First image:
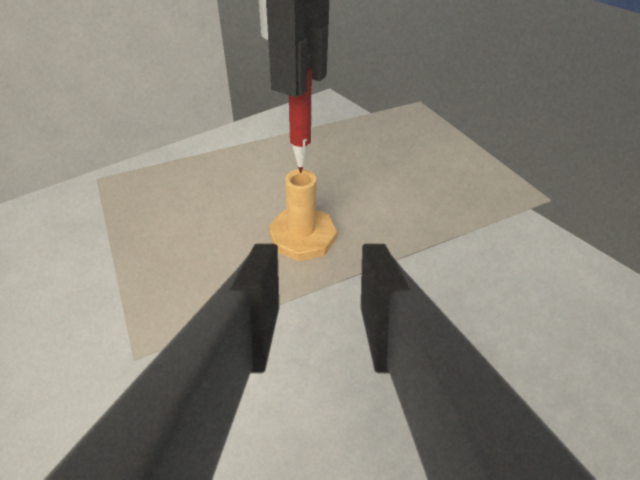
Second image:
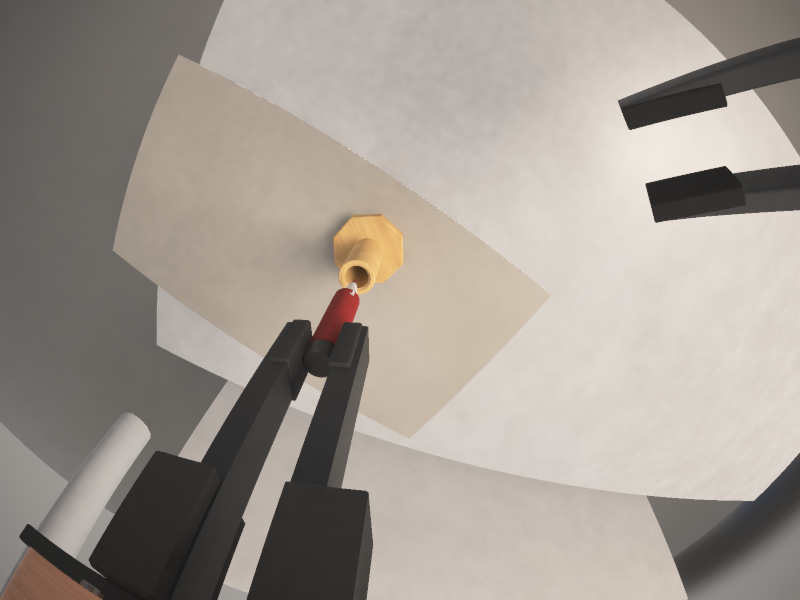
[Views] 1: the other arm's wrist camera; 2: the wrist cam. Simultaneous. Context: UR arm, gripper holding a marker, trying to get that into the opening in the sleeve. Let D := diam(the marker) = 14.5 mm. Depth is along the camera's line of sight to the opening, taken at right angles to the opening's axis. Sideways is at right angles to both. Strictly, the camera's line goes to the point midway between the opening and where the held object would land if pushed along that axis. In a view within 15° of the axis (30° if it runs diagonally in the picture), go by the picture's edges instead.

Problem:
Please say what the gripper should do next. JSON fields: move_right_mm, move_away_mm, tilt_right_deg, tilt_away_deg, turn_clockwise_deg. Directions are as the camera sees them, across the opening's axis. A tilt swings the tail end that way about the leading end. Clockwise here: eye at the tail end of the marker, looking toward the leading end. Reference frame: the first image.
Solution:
{"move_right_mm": 0.1, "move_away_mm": -0.1, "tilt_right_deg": 0, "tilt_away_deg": 0, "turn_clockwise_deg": 0}
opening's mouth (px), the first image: [300, 178]
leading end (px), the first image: [300, 172]
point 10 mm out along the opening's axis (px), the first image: [300, 167]
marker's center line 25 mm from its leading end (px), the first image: [300, 143]
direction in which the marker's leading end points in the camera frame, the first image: [-0.03, 0.70, 0.72]
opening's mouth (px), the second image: [356, 278]
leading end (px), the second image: [355, 281]
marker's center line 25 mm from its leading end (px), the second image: [347, 298]
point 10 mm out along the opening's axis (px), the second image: [353, 284]
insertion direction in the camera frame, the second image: [0.06, -0.43, 0.90]
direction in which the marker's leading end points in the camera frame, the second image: [0.06, -0.43, 0.90]
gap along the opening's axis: 4.8 mm
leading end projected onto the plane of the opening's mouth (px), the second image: [356, 278]
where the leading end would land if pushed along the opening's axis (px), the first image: [300, 178]
